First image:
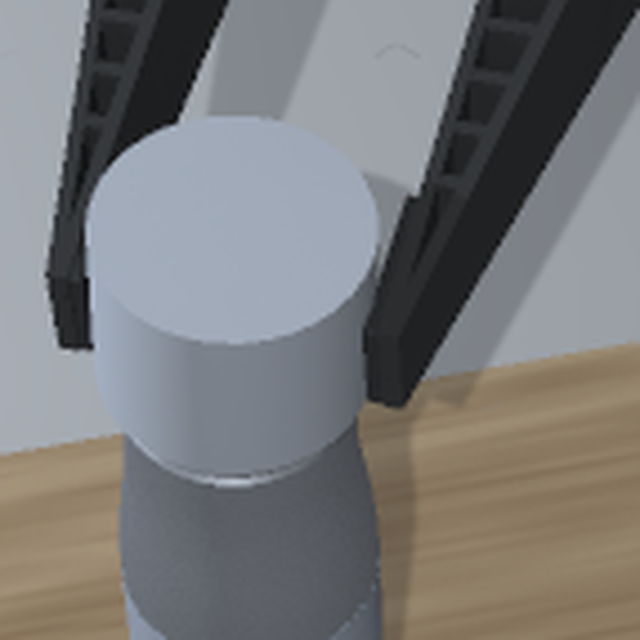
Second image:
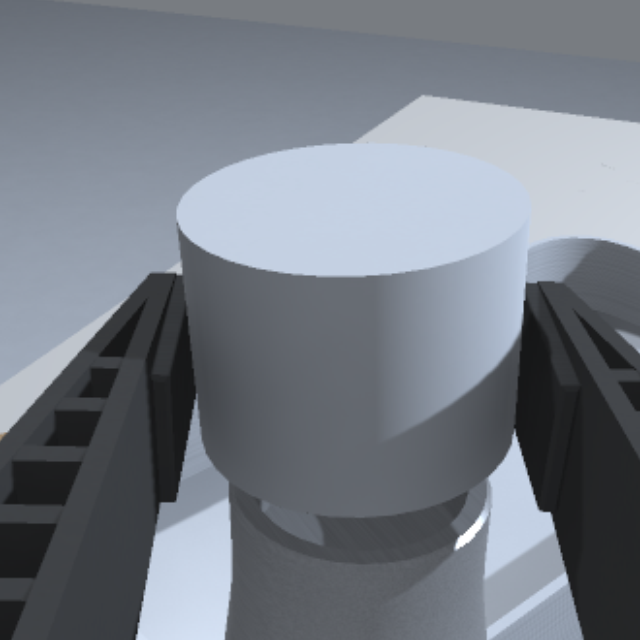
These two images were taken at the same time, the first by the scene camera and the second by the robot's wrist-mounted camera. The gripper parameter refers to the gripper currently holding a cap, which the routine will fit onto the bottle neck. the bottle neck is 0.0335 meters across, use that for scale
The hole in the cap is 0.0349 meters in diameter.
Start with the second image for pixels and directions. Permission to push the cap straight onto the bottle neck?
No. Tilt the cap's top 2 degrees right, pivoting on its lower end. Shift the cap 0.06 cm right and 0.16 cm closer to the camera. Then push it straight on.
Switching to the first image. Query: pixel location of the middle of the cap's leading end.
[234, 361]
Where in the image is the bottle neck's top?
[236, 386]
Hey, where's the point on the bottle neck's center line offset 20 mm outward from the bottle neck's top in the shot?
[229, 297]
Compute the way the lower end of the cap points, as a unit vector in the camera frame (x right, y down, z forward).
[-0.01, 0.54, 0.84]
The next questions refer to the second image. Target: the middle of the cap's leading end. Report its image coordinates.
[356, 421]
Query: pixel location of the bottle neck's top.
[359, 480]
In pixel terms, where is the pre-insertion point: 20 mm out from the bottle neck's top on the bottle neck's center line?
[363, 343]
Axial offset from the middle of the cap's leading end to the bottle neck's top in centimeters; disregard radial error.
0.79 cm
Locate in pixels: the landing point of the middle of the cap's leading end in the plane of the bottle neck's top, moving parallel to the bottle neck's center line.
[354, 472]
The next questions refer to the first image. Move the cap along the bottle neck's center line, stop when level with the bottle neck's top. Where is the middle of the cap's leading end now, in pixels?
[237, 396]
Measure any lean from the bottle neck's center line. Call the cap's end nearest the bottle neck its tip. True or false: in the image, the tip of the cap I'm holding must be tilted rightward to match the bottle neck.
True
